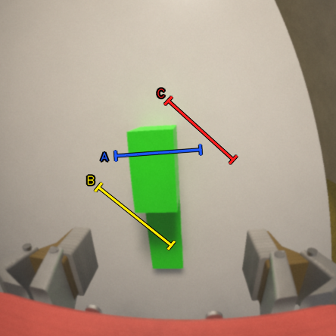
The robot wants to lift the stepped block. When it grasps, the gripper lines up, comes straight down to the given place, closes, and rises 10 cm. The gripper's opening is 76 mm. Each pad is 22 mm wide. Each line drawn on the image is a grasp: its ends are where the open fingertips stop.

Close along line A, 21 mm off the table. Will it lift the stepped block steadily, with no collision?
Yes.
